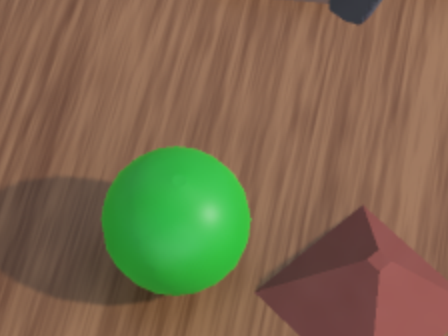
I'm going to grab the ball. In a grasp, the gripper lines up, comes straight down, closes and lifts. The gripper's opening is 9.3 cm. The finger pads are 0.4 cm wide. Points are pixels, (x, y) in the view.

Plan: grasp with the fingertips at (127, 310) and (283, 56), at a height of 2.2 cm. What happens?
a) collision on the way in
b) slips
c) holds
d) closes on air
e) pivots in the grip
c
